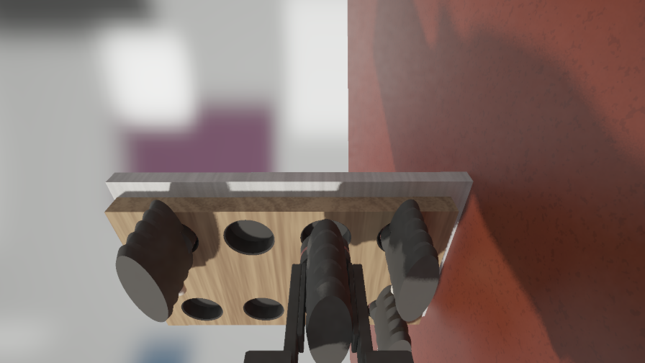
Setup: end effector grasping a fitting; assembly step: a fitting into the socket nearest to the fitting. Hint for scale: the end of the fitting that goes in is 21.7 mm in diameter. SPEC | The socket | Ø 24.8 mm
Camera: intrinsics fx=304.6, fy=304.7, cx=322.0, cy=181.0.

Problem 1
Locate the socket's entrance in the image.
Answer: (325, 238)

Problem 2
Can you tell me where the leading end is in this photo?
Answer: (324, 247)

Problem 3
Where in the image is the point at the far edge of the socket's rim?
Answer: (325, 254)

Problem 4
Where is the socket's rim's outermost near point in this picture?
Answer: (325, 220)

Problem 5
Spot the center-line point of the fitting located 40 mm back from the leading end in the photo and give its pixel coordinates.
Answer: (329, 335)

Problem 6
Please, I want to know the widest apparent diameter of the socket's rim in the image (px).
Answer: 48 px

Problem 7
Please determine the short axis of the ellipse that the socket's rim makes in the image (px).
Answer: 33 px

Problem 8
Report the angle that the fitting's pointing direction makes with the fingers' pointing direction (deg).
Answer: 2 deg

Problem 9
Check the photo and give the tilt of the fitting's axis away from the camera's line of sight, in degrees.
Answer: 48 deg

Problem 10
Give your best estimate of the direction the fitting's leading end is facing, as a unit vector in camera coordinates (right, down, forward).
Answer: [-0.04, -0.58, 0.81]

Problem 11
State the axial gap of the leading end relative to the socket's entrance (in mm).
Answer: 16 mm

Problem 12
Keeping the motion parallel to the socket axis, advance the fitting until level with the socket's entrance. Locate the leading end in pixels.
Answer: (324, 222)

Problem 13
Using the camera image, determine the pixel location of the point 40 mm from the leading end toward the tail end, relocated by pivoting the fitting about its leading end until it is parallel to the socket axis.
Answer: (325, 336)

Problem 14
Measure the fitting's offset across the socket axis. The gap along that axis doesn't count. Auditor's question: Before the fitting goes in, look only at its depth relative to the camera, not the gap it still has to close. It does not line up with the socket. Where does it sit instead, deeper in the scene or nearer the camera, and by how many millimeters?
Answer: Nearer the camera, 11 mm

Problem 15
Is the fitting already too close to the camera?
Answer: Yes

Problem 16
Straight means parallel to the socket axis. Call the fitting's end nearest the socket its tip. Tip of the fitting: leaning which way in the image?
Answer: Left
